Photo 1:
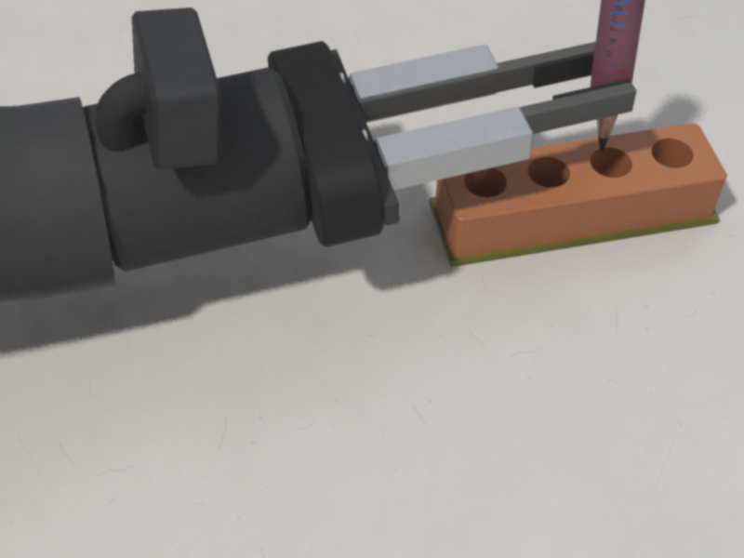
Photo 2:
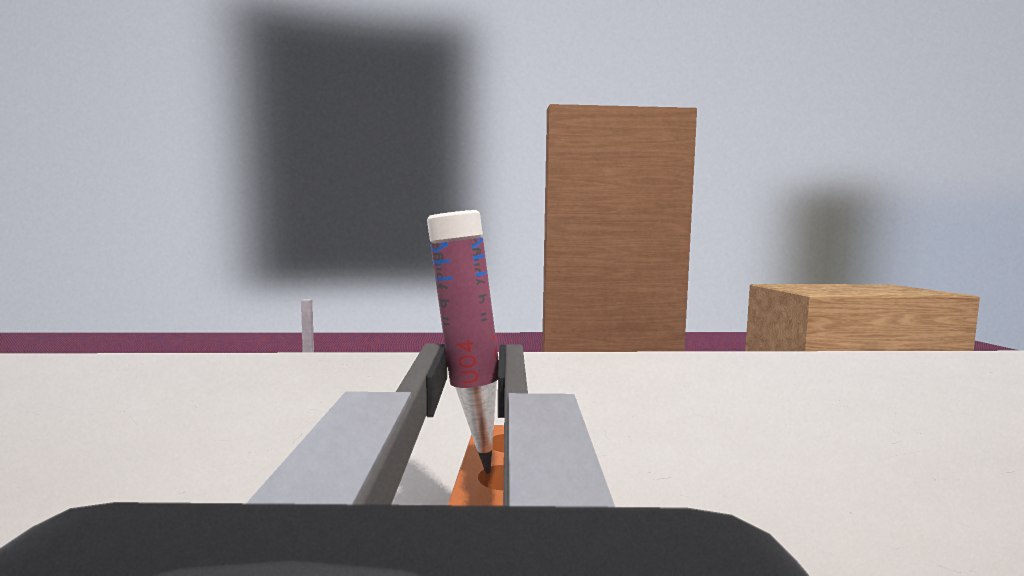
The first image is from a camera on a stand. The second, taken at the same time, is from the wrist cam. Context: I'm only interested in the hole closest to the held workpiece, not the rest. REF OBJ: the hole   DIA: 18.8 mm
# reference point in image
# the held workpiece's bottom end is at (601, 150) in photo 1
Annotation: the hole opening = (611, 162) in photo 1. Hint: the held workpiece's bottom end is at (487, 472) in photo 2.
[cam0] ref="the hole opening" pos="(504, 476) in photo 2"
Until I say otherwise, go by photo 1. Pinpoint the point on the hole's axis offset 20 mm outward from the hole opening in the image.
(619, 129)
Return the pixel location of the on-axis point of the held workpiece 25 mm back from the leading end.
(608, 104)
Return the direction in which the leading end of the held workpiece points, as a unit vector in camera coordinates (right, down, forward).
[0.03, 0.71, 0.70]
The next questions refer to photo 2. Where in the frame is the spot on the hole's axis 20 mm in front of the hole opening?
(505, 422)
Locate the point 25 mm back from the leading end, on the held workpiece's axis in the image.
(478, 403)
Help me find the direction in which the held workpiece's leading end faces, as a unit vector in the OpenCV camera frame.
[0.12, 0.99, 0.12]
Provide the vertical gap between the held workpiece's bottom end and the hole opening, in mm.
2.8 mm
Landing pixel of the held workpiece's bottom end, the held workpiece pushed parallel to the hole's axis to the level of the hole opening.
(487, 480)
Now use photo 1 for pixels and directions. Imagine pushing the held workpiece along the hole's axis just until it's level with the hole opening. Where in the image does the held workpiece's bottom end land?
(600, 154)
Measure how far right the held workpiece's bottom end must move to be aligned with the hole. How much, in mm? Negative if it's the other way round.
5.3
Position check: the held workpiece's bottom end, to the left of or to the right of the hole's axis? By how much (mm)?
left, 5.3 mm
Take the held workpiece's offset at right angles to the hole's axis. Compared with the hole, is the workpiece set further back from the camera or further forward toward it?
Further back
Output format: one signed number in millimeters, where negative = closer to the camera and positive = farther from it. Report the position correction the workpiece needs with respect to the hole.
-3.4
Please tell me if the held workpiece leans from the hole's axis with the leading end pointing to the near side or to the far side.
near side
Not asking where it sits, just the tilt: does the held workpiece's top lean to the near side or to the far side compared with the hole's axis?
far side
